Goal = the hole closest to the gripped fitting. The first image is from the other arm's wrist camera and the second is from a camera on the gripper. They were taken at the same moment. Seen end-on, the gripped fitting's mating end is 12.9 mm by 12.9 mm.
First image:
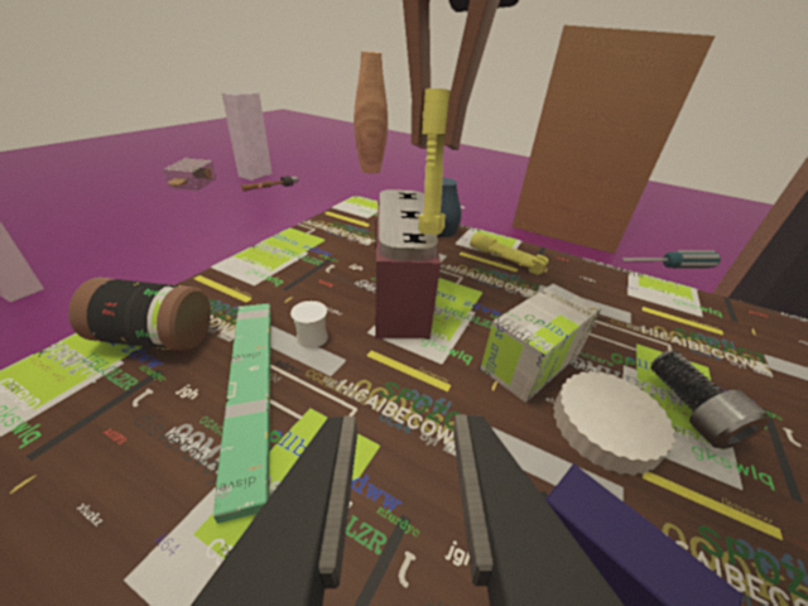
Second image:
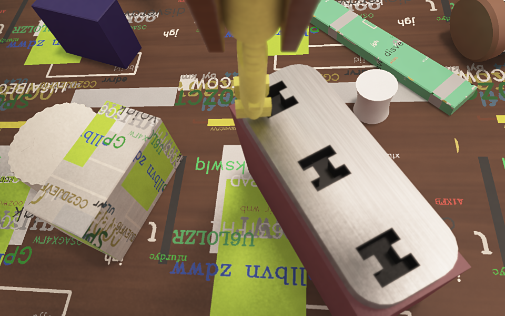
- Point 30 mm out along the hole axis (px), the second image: (268, 42)
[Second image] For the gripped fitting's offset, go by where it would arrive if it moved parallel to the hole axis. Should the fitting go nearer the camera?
No
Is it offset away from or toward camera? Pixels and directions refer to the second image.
Toward
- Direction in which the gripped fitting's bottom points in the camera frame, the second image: [0.00, 0.30, 0.95]
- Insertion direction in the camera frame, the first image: [-0.07, 0.80, 0.60]
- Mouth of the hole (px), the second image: (275, 98)
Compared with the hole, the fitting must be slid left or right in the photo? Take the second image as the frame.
Right
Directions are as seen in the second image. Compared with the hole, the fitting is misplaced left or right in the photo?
Left
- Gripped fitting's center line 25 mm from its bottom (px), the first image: (433, 190)
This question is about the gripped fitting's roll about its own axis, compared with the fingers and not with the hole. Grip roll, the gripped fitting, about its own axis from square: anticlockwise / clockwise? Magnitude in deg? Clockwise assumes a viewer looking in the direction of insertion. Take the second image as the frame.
4° anticlockwise
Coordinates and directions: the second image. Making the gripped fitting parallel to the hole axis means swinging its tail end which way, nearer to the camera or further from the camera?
Further
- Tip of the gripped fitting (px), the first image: (431, 232)
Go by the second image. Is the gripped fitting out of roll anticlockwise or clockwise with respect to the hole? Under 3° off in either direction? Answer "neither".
Clockwise
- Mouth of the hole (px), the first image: (414, 238)
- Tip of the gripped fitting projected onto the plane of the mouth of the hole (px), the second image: (253, 110)
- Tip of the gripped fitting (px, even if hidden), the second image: (252, 104)
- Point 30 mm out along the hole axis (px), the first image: (418, 190)
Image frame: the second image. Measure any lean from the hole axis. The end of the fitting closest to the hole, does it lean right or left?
It leans left.
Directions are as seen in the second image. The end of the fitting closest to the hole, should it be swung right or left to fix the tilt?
It should be swung right.
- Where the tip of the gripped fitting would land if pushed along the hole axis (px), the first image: (430, 238)
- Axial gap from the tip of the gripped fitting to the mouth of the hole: 3.8 mm
